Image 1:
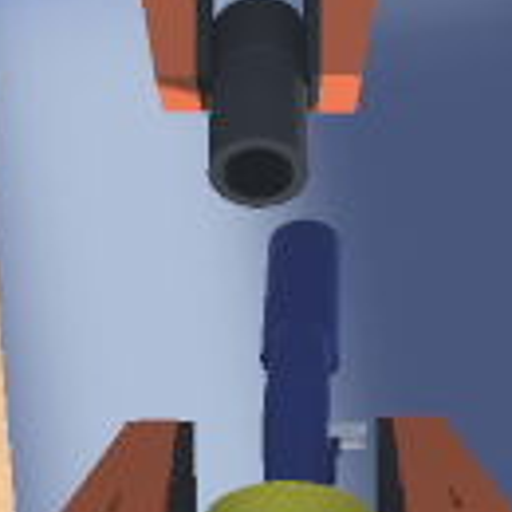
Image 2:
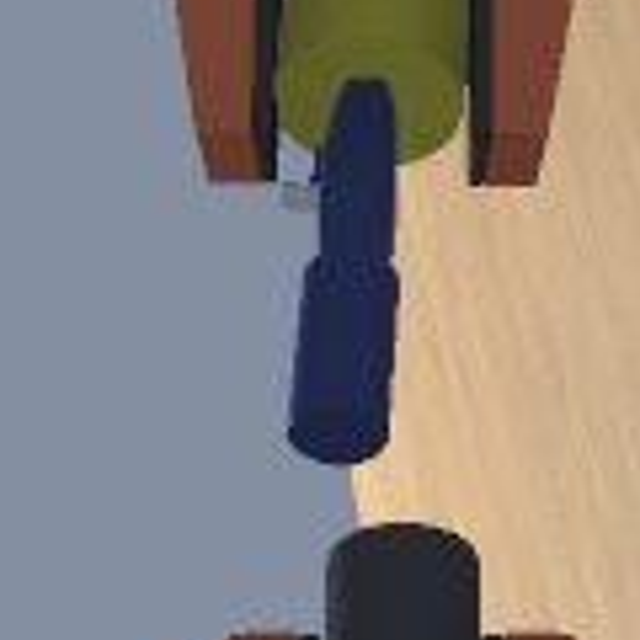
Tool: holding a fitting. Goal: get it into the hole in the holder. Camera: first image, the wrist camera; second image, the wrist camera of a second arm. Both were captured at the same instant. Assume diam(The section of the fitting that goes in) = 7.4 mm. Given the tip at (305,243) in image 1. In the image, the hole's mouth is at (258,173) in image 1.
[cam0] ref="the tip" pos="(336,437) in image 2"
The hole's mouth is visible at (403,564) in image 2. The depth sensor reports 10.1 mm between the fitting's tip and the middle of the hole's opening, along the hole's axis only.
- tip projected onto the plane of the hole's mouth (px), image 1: (304,169)
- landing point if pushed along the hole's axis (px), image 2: (333,559)
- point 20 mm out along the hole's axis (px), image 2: (404,332)
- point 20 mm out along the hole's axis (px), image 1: (257,327)
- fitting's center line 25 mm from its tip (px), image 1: (295,457)

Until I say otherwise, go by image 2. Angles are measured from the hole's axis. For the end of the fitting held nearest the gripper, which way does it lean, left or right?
right
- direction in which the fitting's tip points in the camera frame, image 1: [0.04, -0.66, 0.75]

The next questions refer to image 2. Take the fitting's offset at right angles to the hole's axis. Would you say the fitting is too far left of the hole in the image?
Yes

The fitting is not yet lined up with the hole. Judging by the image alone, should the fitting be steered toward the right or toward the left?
Toward the right

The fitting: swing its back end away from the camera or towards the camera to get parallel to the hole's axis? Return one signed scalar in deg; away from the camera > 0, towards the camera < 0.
0
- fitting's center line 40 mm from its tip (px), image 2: (373,38)

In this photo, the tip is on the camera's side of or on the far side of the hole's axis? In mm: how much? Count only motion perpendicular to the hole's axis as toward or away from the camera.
camera's side, 0.5 mm

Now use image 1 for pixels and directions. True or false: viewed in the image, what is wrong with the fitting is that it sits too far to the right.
True
